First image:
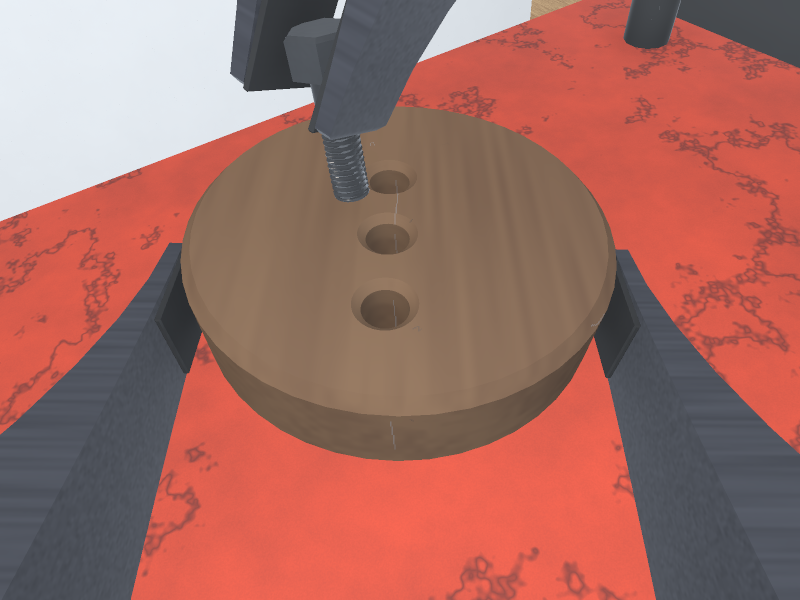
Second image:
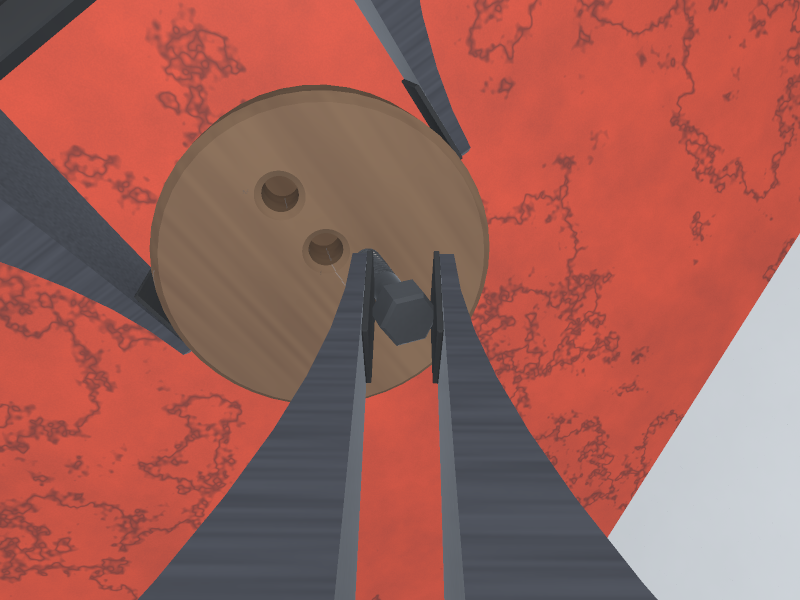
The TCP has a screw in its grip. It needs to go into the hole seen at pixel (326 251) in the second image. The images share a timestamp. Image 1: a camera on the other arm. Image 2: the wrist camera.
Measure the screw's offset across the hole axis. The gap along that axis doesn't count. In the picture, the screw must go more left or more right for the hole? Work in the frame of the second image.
More left
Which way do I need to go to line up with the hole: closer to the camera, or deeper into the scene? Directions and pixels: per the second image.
Closer to the camera.
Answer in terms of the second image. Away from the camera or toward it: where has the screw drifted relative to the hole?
Away from it
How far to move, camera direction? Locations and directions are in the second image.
3 mm toward the camera.
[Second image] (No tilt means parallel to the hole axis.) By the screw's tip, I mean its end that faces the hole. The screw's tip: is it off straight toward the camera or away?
Toward, by 5.2°.
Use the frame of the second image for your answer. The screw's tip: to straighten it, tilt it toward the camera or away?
Away, by 5.2°.
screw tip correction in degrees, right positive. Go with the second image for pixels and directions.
9.9
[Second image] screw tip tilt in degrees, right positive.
-9.9
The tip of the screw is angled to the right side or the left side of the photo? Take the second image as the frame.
It is angled to the left side.
